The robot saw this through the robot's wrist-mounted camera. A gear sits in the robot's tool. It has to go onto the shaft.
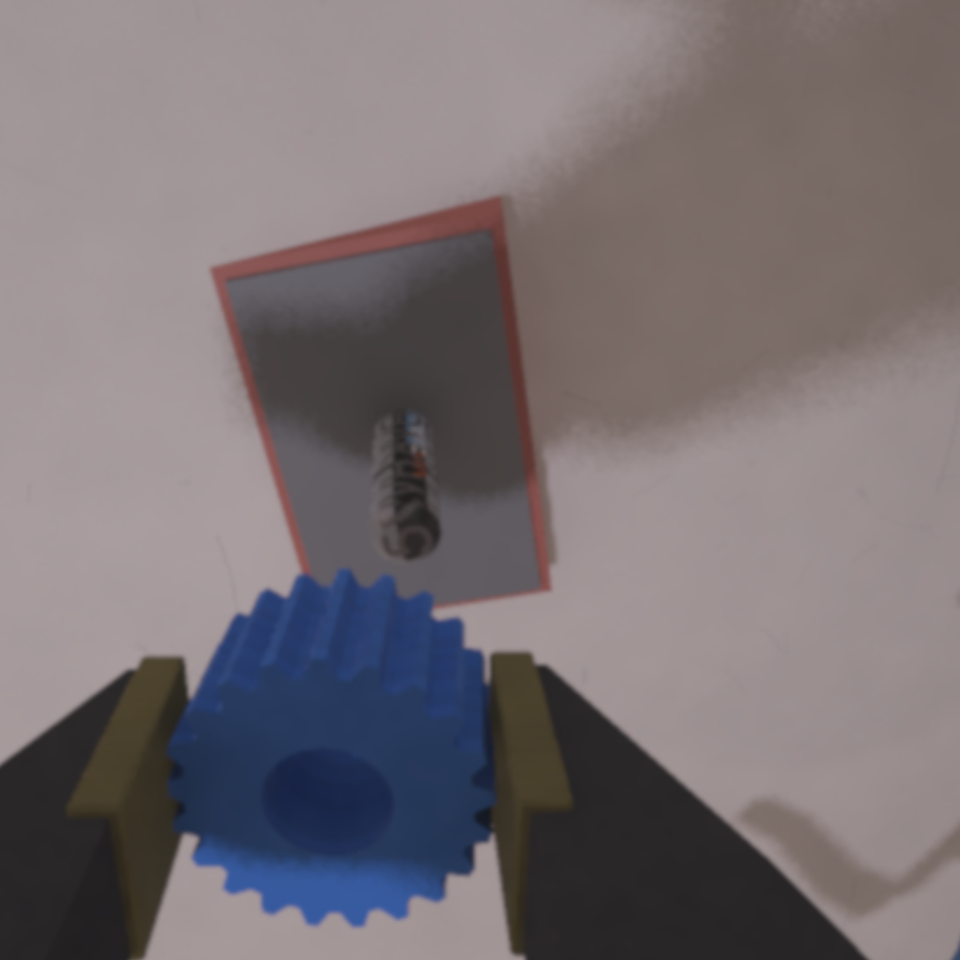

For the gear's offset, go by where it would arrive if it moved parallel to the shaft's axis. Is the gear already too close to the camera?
Yes
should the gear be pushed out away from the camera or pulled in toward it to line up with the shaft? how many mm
pushed out away from the camera, 5.1 mm
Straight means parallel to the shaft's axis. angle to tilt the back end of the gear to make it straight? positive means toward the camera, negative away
-8°
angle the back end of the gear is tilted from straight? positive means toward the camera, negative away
+8°
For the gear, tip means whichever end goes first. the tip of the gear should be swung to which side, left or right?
left
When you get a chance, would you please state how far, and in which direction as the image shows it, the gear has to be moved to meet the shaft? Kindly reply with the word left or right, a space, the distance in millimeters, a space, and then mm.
right 8.0 mm
